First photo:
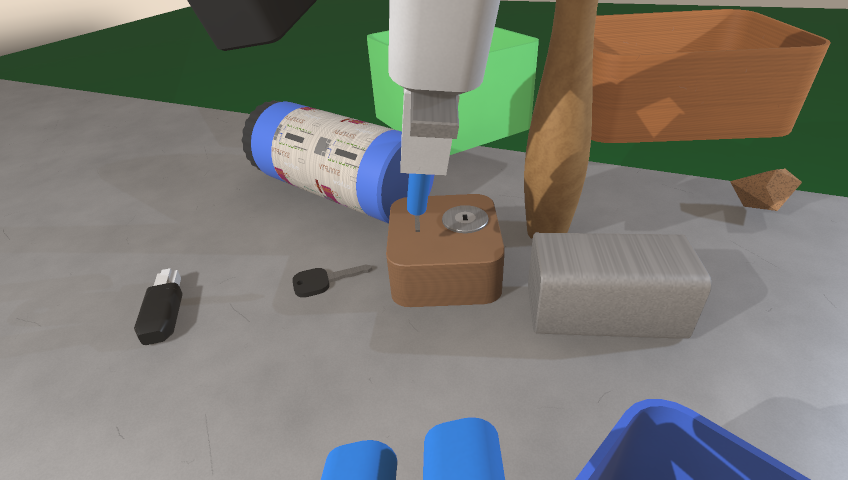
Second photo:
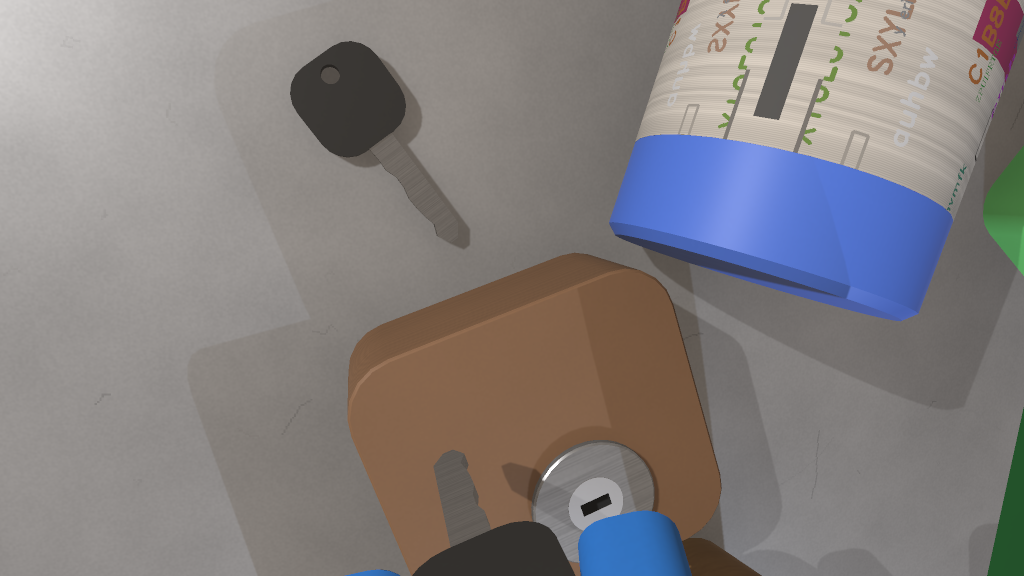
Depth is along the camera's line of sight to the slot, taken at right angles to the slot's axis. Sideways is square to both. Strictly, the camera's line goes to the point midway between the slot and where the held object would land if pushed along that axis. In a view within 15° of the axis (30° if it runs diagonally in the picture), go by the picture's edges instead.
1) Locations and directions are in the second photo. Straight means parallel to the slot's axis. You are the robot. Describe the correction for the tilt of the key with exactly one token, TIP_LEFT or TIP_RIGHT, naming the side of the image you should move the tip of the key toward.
TIP_LEFT
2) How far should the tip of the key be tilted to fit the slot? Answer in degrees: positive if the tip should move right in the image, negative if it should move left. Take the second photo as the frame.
-2°
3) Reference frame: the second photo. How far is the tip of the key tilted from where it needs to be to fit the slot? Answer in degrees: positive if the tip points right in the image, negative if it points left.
+2°
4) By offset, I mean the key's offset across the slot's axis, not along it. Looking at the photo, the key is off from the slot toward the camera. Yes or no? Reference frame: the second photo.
Yes
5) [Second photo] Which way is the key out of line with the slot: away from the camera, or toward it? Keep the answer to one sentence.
It is out of line toward the camera.
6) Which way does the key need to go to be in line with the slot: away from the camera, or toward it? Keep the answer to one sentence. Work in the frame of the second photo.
It needs to go away from the camera.
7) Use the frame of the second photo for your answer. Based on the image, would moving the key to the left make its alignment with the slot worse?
Yes
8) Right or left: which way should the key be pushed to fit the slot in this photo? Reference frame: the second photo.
It should be pushed to the right.
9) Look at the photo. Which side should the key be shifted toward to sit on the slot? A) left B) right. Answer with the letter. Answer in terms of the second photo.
B
